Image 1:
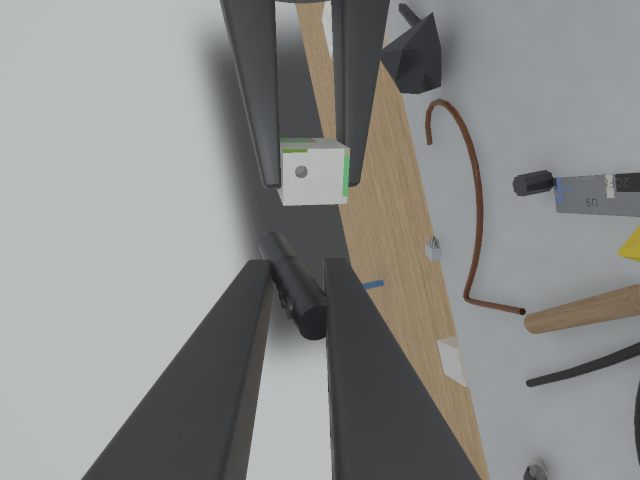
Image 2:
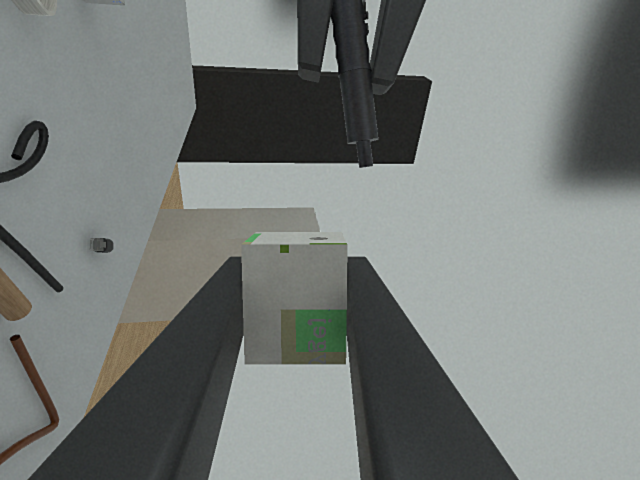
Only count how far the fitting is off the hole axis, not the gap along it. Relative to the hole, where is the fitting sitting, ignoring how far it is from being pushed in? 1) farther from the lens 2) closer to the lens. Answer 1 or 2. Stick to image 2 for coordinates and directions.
1
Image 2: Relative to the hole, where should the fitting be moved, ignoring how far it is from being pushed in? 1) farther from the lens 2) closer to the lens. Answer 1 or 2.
2
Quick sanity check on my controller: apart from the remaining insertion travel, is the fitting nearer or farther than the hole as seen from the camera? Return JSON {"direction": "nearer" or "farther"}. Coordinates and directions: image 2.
{"direction": "farther"}
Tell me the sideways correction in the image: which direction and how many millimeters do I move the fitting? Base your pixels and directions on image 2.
Left, 13.1 mm
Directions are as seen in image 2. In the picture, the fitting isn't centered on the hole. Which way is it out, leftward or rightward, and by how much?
Rightward, 13.1 mm
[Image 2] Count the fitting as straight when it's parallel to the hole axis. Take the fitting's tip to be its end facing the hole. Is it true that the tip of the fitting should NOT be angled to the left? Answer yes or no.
no
